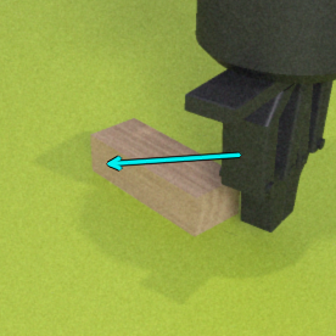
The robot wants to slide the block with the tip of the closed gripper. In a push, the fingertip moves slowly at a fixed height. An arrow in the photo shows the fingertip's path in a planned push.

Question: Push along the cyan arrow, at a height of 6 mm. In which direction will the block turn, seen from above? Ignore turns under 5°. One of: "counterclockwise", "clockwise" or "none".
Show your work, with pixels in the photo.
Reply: The push goes from (238, 155) to (109, 163).
In the photo, it goes mostly left.
The center of mass is at (162, 173). Projected to the push's height, it's at (162, 178).
The push's line passes above the center of mass.
Pushing left, above the center of mass, turns it counterclockwise.
Answer: counterclockwise
